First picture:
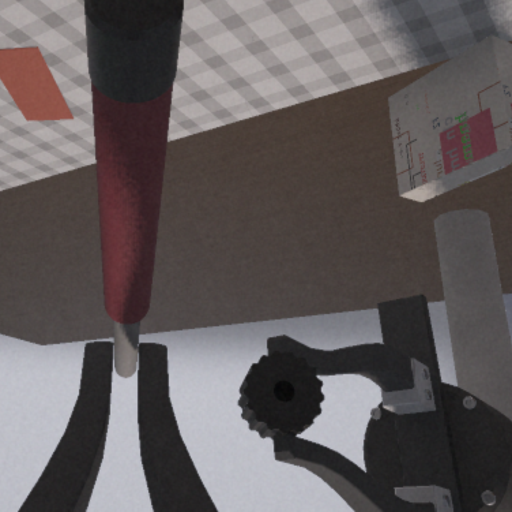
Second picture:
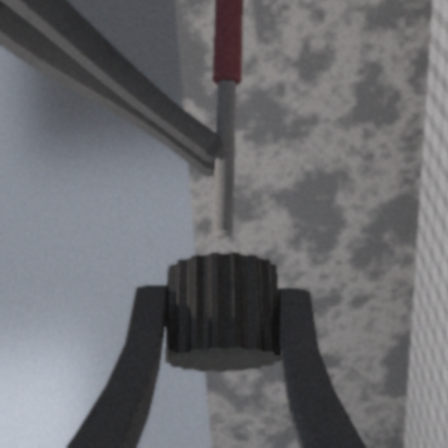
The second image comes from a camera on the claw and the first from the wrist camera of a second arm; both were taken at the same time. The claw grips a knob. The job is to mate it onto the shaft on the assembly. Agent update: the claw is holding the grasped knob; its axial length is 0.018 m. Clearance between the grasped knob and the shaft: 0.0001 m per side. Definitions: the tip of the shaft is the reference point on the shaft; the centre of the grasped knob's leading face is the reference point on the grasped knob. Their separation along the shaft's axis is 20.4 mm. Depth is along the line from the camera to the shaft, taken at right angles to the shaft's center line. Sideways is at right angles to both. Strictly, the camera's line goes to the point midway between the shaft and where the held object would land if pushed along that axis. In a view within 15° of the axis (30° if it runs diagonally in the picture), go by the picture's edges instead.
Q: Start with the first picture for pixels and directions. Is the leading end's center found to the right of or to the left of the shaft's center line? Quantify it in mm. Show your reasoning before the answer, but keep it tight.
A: Leading end at [284, 391], shaft at [125, 367]
Gap along the axis ≈ 20.4 mm
Pushed straight on, it lands at [300, 372]
Its miss has a component of 161.9 px to the right
Scale that way ≈ 4.09 px/mm
Offset = 161.9 / 4.09 = 39.6 mm
So: right, 39.6 mm
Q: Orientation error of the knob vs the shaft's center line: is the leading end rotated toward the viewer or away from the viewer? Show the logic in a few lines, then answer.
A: Leading end at [284, 391]
10 mm back along its center line: [278, 397]
If it were straight, that would be at [277, 399]
The difference has a component of 2.0 px away from the viewer
At about 3.4 px/mm, that's 2.0 / 3.4 = 0.6 mm
Its tail end leans asin(0.6 / 10) = 3° that way, so its leading end points toward the viewer
So: toward
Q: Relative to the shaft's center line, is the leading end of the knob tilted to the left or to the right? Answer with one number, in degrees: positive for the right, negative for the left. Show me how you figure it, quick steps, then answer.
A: Leading end at [284, 391]
10 mm back along its center line: [278, 397]
If it were straight, that would be at [277, 399]
The difference has a component of 1.0 px to the right
At about 3.61 px/mm, that's 1.0 / 3.61 = 0.3 mm
Its tail end leans asin(0.3 / 10) = 2° that way, so its leading end points to the left
So: -2
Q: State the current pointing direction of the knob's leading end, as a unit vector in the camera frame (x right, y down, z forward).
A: [-0.03, -0.46, -0.89]
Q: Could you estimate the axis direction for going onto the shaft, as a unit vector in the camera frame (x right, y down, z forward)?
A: [0.03, -0.49, -0.87]
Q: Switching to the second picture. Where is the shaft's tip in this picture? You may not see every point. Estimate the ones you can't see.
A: [222, 237]
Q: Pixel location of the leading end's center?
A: [222, 270]
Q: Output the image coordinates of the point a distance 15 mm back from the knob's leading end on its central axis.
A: [223, 346]
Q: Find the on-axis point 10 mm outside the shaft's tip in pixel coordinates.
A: [221, 274]
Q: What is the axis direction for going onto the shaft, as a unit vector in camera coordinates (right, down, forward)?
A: [0.02, -0.88, 0.47]
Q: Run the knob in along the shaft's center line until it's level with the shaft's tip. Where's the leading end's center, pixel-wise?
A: [224, 176]
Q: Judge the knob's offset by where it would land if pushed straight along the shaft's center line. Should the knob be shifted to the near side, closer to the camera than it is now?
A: No
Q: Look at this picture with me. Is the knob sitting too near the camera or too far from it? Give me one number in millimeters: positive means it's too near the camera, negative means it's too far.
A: +43.9 mm
